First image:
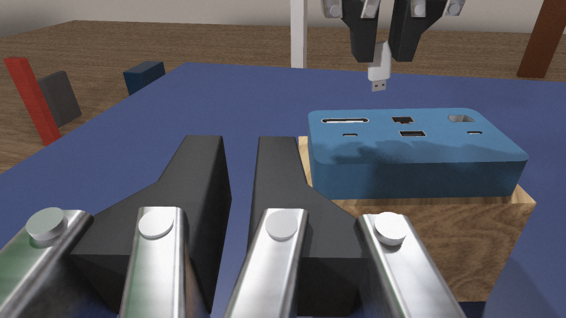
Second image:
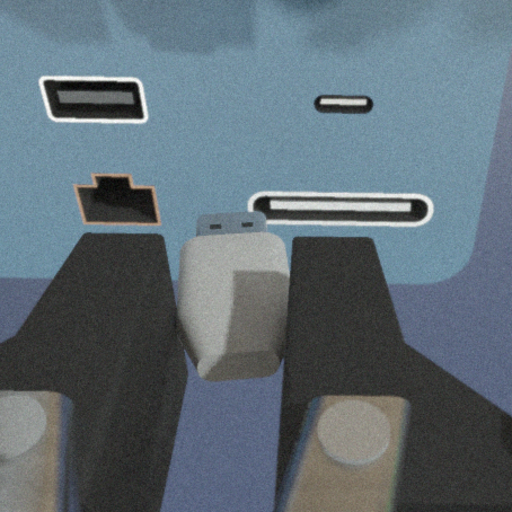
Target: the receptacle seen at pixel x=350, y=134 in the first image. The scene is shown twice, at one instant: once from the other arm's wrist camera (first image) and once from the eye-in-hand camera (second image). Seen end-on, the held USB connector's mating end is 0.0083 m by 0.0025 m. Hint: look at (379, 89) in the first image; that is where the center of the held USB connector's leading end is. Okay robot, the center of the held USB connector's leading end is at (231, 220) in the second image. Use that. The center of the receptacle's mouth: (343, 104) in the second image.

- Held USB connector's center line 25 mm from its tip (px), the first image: (380, 44)
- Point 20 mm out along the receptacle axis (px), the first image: (353, 102)
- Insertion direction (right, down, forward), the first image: [0.01, 0.84, 0.54]
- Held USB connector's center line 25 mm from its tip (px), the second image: (238, 358)
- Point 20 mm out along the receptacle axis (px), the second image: (344, 181)
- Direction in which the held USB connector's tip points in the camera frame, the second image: [-0.14, -0.58, 0.80]
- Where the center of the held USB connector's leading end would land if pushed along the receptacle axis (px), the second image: (251, 110)
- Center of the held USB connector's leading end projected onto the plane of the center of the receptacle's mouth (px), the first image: (372, 133)

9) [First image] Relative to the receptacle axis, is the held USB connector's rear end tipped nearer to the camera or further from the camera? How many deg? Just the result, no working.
Nearer, 8°

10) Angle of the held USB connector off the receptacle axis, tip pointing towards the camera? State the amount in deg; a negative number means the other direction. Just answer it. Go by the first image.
-8

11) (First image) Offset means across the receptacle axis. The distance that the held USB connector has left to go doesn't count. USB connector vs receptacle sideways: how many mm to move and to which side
12.9 mm, left

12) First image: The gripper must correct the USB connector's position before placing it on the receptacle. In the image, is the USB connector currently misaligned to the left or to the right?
To the right

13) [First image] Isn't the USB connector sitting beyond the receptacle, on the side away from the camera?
Yes

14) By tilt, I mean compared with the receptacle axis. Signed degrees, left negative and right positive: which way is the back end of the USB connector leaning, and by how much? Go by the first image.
-6°

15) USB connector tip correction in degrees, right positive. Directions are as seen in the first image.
-6

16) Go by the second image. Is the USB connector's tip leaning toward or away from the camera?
It's leaning away from the camera.

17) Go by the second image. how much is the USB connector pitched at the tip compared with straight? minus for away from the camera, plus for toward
-7°
